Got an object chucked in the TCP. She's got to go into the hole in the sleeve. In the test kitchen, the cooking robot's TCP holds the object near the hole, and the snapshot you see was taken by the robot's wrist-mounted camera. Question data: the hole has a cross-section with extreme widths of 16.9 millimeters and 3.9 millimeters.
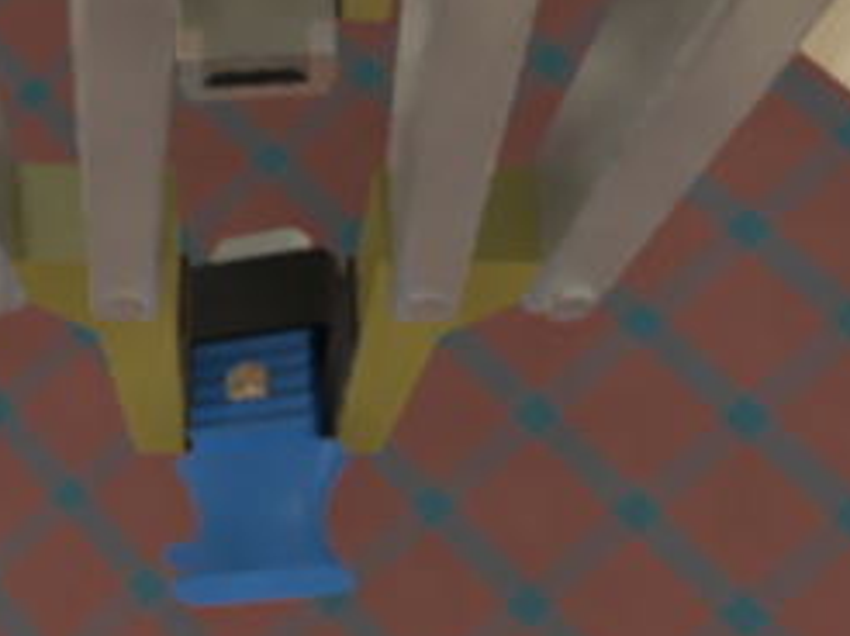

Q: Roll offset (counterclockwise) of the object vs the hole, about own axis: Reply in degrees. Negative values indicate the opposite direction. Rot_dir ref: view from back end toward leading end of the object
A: +8.9
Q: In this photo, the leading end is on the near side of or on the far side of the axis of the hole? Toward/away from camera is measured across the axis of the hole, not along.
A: Far side
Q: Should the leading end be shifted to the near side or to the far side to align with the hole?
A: Near side
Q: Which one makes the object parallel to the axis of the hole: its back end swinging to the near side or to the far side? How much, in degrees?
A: 16.8° to the far side
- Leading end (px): (259, 239)
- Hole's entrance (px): (255, 78)
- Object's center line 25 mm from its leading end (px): (259, 373)
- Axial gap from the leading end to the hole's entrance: 24.5 mm
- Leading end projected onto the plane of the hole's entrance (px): (258, 91)
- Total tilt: 16.8°
